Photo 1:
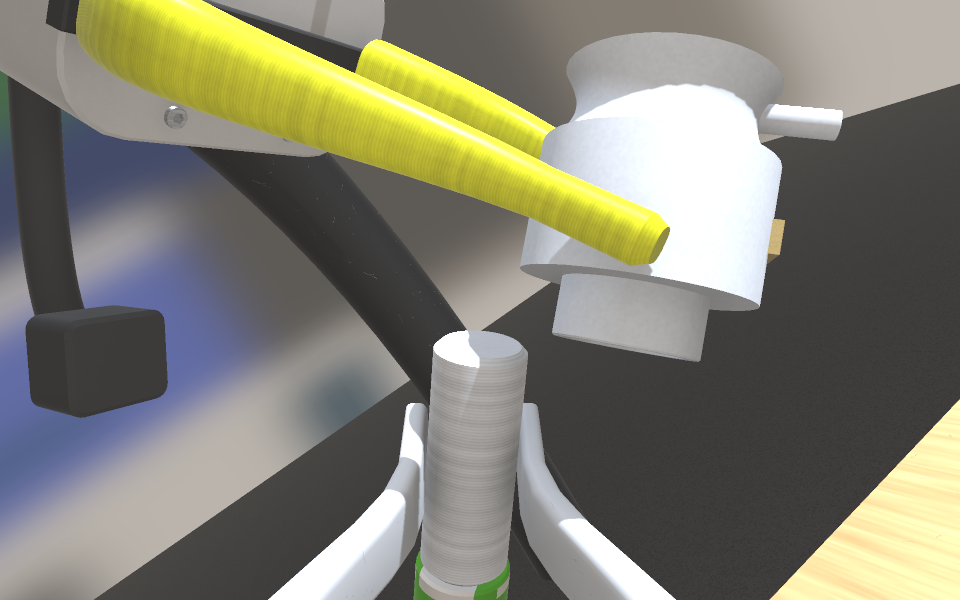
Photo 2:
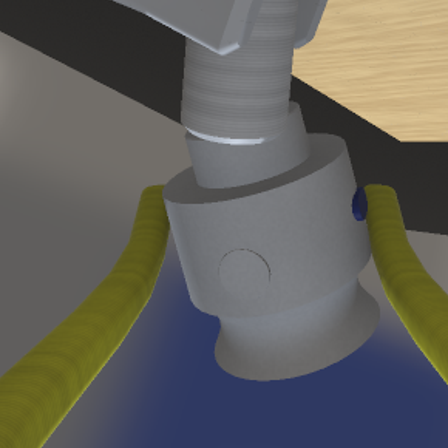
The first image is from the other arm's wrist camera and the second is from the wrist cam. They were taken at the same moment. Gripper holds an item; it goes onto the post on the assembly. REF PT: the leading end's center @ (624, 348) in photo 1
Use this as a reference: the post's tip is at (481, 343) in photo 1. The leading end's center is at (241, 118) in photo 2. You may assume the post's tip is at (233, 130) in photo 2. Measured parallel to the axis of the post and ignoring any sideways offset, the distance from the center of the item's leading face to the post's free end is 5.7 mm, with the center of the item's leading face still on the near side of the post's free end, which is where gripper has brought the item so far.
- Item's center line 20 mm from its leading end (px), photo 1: (644, 232)
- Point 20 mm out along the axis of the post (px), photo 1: (489, 239)
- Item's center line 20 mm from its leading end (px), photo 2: (265, 209)
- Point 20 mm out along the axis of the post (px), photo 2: (224, 241)
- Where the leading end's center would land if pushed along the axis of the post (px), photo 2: (244, 92)
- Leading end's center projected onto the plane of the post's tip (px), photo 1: (619, 379)
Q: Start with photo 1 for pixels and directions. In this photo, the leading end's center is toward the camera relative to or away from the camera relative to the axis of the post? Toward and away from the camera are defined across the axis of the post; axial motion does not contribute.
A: Toward
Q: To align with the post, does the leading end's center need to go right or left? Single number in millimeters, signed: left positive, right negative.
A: 25.1
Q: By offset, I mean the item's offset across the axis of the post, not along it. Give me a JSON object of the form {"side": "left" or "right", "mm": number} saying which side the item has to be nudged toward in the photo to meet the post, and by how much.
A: {"side": "left", "mm": 25.1}
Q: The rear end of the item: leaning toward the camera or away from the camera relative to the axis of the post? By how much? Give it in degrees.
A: 19° away
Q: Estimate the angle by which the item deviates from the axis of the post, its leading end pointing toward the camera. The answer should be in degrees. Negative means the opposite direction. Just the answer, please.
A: 19
